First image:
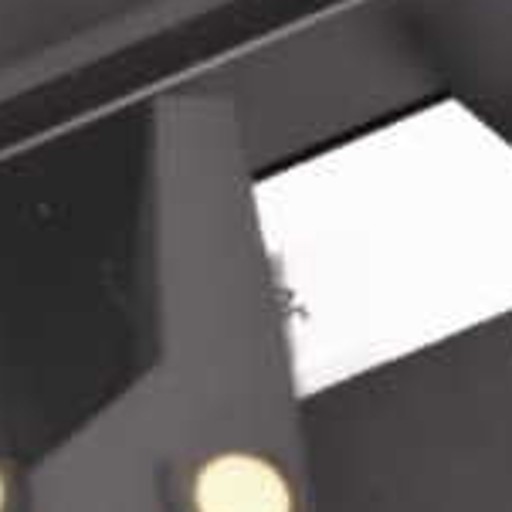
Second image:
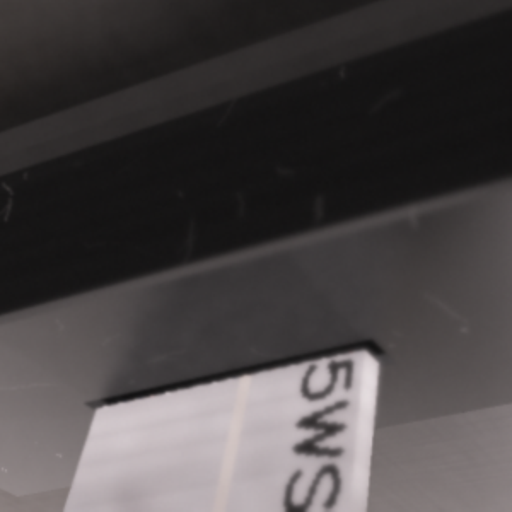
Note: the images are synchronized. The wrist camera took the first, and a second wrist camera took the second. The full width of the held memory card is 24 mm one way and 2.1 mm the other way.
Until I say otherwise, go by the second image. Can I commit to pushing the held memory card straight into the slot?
Yes. It's lined up and straight, so push it straight in.
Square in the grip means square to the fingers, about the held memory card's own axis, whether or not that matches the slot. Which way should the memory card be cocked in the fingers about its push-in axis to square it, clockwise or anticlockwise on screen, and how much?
clockwise, 25°
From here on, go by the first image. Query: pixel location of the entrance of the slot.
(320, 167)
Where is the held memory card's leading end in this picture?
(321, 170)
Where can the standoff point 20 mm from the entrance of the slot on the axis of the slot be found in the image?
(386, 251)
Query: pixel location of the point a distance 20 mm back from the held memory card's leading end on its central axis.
(388, 255)
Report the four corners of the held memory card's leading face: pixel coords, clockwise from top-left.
(182, 217), (451, 99), (461, 123), (192, 240)
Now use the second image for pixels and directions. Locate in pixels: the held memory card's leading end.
(232, 384)
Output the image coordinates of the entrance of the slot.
(234, 383)
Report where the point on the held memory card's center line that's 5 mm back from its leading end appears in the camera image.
(217, 452)
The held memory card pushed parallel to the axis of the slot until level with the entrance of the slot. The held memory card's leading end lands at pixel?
(232, 382)
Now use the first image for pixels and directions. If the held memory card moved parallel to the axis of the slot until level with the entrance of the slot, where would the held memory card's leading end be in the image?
(321, 169)
